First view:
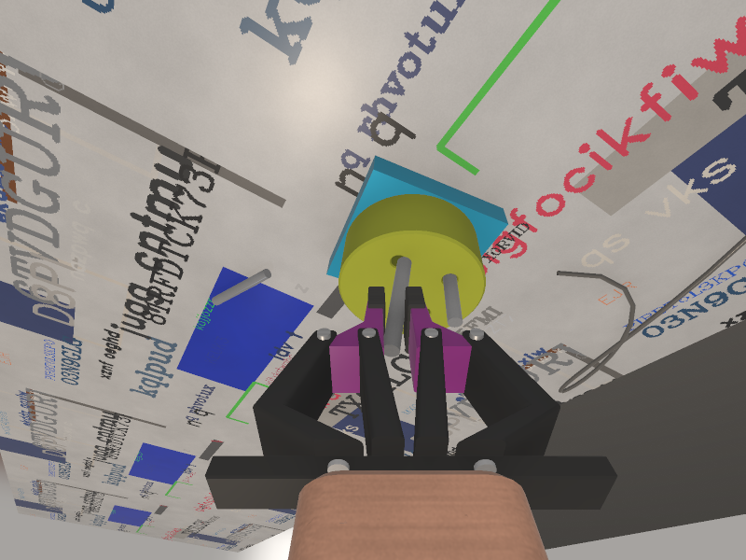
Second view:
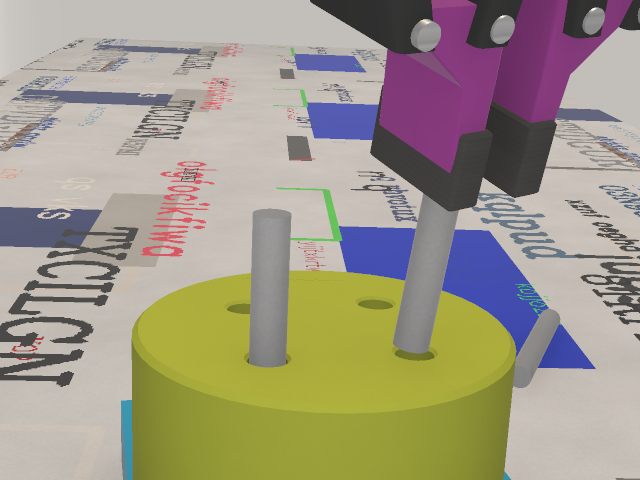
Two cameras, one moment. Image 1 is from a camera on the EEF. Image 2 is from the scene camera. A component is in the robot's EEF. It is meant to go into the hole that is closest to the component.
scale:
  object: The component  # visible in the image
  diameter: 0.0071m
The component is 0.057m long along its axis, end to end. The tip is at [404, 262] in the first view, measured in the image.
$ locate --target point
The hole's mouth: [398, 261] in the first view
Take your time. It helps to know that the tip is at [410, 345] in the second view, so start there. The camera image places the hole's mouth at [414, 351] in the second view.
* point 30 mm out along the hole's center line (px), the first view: [397, 306]
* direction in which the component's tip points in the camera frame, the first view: [0.16, -0.63, 0.76]
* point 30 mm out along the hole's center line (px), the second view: [425, 204]
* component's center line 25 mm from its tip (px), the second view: [436, 223]
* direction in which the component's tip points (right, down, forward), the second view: [-0.17, 0.94, 0.28]
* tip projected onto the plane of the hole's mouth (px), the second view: [409, 357]
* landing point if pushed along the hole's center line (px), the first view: [404, 259]
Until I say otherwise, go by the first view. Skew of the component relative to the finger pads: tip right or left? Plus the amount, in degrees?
right, 9 degrees
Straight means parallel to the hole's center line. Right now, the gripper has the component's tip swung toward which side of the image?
Right
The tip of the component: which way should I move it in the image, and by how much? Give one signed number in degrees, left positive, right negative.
5°
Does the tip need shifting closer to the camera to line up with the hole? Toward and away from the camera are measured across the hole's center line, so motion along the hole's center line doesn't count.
no
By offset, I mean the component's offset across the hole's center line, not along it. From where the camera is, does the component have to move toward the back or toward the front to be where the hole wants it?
back
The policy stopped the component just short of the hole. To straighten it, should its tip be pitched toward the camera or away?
Its tip should be pitched toward the camera.
